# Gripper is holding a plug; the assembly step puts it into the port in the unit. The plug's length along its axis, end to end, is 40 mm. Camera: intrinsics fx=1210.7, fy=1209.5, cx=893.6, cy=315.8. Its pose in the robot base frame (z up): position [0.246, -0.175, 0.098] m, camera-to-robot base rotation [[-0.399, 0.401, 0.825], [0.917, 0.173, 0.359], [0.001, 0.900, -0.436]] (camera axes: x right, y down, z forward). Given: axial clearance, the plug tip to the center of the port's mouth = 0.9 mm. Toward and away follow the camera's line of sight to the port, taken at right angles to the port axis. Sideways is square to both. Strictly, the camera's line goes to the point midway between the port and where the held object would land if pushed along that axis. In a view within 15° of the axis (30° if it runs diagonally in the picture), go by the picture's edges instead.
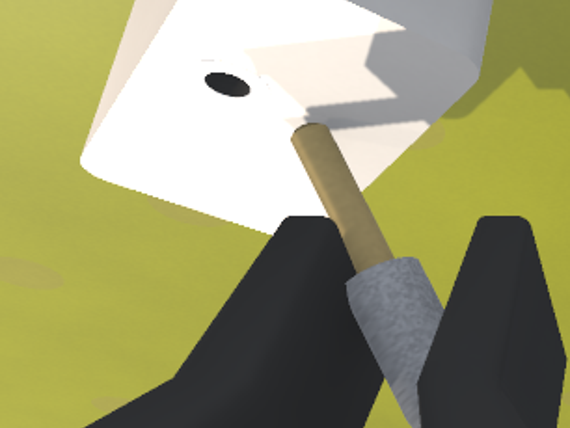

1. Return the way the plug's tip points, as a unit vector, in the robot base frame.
[-0.06, -0.55, -0.83]

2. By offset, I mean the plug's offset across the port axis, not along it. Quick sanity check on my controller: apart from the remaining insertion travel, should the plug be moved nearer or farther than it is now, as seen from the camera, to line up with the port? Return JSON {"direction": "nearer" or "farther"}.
{"direction": "nearer"}

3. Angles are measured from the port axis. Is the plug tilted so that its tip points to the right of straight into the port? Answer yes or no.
no

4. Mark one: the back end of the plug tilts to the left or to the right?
right

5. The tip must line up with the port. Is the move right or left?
left

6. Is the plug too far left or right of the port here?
right

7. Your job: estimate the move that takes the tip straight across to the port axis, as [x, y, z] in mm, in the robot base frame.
[-3.9, -7.5, 0.0]

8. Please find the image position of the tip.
(307, 129)

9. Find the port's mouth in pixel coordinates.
(227, 84)

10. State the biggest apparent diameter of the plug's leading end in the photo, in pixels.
28 px

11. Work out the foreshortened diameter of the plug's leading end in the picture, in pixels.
12 px

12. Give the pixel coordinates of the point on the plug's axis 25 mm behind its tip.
(410, 335)

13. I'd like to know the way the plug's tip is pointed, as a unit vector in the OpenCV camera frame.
[-0.48, -0.87, 0.11]

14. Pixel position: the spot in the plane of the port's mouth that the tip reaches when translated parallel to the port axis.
(308, 122)

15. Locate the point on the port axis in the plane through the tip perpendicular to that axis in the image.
(225, 92)

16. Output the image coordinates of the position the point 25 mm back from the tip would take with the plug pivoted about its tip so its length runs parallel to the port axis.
(252, 344)
